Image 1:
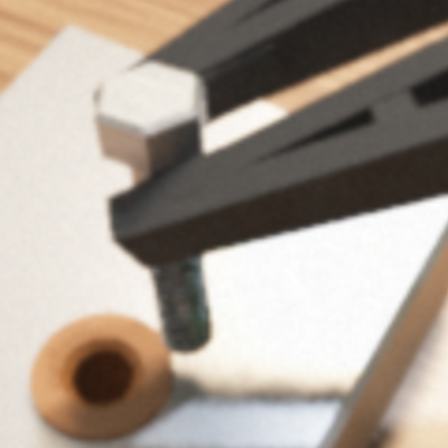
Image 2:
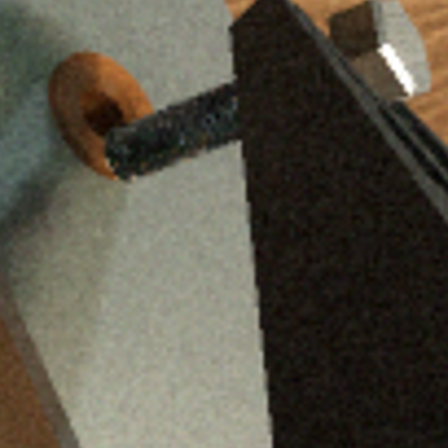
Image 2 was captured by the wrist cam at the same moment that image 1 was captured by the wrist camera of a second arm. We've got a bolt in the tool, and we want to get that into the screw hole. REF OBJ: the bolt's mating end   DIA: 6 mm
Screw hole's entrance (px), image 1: [101, 372]
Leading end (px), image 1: [188, 336]
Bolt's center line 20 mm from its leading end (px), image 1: [165, 200]
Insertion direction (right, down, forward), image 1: [-0.03, 0.60, 0.80]
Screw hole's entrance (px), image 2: [109, 112]
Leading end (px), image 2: [118, 156]
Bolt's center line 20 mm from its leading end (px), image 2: [282, 91]
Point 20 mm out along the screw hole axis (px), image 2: [238, 27]
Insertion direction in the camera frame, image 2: [-0.61, 0.47, 0.64]
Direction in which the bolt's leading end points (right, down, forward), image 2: [-0.74, 0.36, 0.57]
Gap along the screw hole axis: 4.5 mm
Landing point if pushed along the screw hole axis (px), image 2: [91, 174]
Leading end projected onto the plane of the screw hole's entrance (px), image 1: [191, 357]
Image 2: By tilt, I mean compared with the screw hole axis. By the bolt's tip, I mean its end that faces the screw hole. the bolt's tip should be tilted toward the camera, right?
no
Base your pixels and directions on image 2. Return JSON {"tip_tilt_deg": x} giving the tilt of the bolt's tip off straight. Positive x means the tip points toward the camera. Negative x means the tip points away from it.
{"tip_tilt_deg": 6}
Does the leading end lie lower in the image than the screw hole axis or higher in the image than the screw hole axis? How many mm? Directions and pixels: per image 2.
4.6 mm lower
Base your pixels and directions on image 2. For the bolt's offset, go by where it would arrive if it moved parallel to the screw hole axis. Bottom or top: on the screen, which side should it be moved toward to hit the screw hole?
top
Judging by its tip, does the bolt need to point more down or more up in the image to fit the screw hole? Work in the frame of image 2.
down
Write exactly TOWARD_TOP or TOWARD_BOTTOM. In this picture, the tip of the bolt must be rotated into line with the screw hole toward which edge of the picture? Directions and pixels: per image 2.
TOWARD_BOTTOM
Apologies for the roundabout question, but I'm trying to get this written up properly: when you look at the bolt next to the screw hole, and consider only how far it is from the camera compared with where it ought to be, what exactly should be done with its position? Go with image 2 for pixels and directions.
Move it farther from the camera
